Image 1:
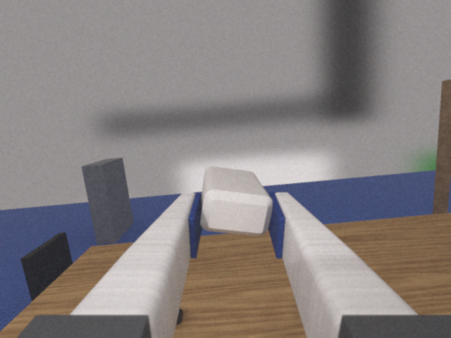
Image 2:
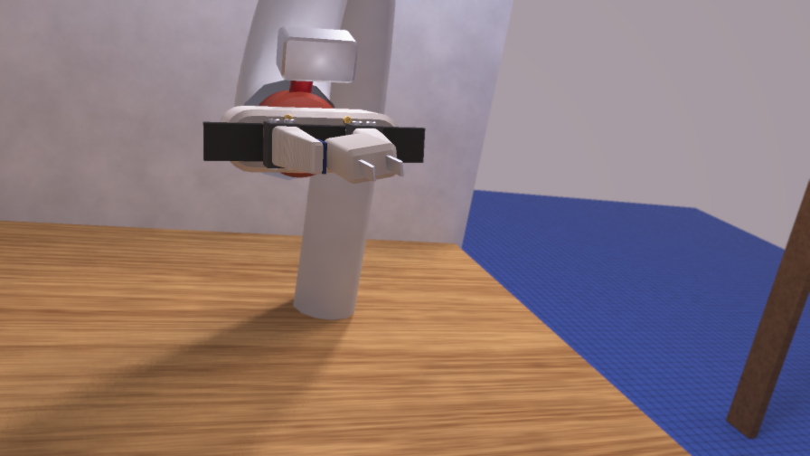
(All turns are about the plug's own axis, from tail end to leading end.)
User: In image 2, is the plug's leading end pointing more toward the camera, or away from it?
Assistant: Toward

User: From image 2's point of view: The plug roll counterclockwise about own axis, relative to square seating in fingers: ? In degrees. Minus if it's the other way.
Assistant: 9.4

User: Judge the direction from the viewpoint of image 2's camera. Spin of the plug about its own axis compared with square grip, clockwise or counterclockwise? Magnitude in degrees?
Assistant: 9.4 degrees counterclockwise
